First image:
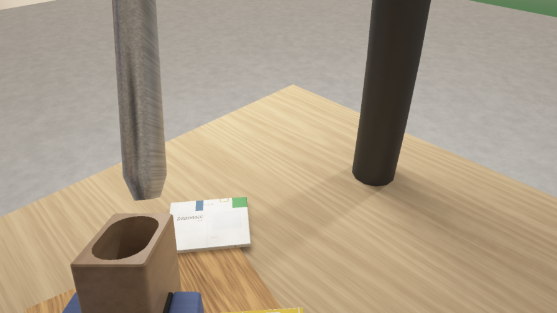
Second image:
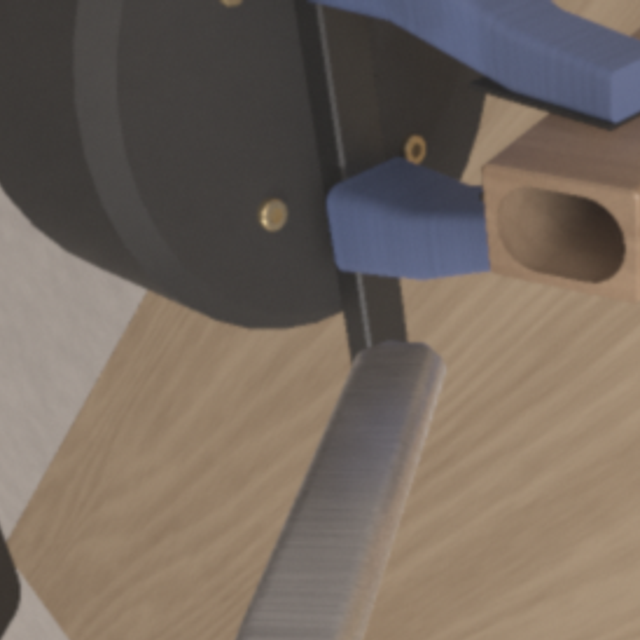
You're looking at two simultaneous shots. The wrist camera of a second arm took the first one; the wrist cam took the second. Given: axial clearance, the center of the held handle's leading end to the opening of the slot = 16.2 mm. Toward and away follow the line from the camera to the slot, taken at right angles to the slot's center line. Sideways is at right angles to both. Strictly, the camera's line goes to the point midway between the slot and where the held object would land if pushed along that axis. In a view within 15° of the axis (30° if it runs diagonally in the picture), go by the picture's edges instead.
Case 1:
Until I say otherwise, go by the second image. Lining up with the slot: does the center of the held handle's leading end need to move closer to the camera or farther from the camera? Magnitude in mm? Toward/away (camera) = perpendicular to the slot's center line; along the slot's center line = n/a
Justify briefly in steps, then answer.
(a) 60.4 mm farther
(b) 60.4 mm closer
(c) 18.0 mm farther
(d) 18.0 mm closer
The second image: leading end at (405, 352), slot at (560, 235)
The first image: leading end at (147, 198), slot at (127, 235)
Let g be the gap along the axis, d the offset away from the second image's camera, and s the offset downward in the second image
s ≈ -2.3 mm
In the second image it looks 24.2 mm out along the axis: 0.6 g + 0.8 d + 0.01 s = 24.2
In the first image it looks 5.5 mm out along the axis: 0.87 g - 0.46 d + 0.17 s = 5.5
Solving: g = 16.3 mm, d = 18.0 mm
So: d
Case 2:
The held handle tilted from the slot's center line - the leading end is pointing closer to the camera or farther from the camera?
Farther
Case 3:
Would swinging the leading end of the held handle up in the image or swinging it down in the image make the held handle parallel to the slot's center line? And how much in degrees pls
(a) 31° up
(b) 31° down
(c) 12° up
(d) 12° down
d
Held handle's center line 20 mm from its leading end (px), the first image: (140, 83)
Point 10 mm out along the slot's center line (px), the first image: (120, 195)
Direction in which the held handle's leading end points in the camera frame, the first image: [0.07, 1.00, -0.02]
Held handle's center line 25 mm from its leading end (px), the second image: (368, 452)
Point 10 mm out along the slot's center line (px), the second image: (523, 269)
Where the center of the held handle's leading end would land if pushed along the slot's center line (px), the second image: (468, 295)
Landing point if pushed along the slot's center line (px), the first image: (158, 276)
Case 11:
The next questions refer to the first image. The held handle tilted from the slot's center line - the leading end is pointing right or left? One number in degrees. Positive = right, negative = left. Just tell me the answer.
-5
